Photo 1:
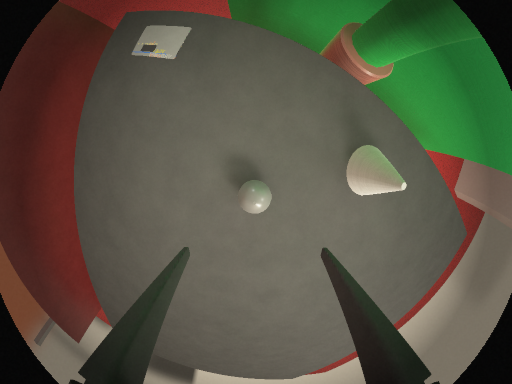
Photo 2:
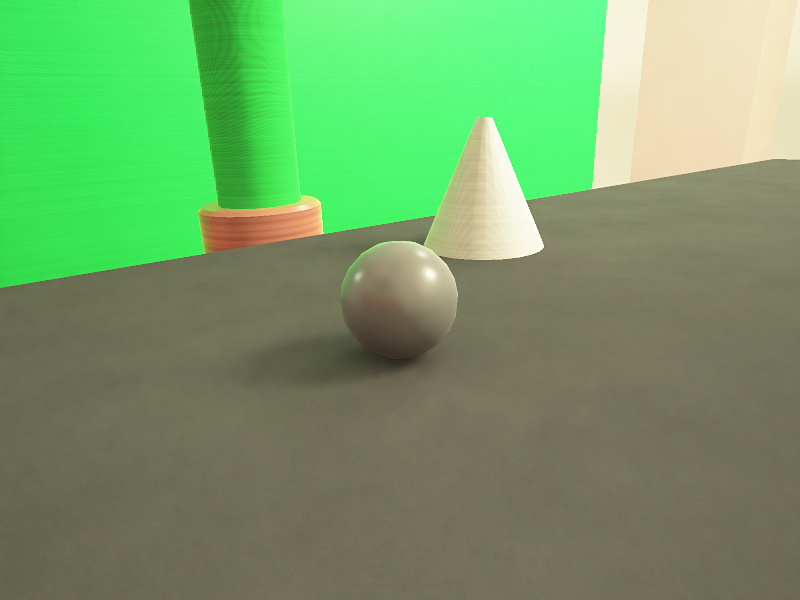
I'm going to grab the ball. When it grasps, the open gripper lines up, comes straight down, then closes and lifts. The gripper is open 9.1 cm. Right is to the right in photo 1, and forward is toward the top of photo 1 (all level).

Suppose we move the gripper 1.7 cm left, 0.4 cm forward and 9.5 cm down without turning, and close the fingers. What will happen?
It's held firmly, and lifts cleanly.
